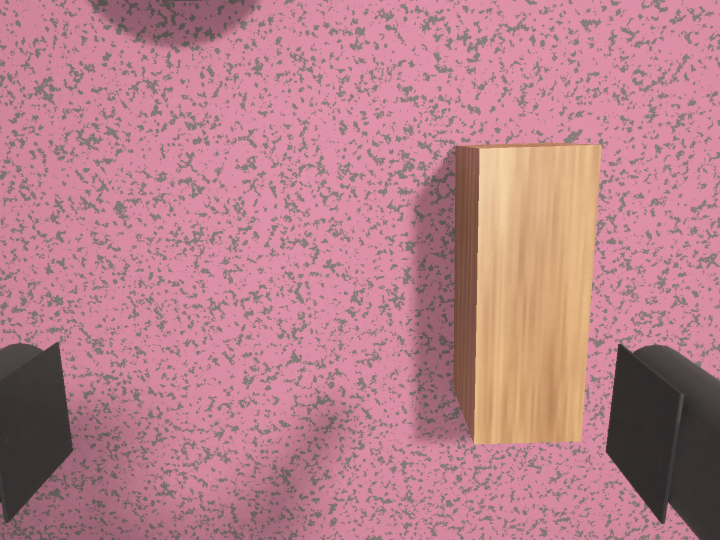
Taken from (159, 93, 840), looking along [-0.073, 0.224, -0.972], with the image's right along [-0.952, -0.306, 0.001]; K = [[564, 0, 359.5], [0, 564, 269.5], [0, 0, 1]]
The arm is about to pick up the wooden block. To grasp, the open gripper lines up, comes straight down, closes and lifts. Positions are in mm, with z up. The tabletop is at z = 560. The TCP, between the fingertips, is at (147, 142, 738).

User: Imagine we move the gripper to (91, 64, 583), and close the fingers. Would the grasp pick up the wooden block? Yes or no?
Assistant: No

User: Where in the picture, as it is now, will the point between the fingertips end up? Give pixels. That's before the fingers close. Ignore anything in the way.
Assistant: (525, 117)

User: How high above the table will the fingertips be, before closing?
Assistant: 23 mm

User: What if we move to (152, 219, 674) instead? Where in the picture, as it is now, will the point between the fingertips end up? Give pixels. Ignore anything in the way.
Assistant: (264, 506)

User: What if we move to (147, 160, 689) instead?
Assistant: (327, 373)
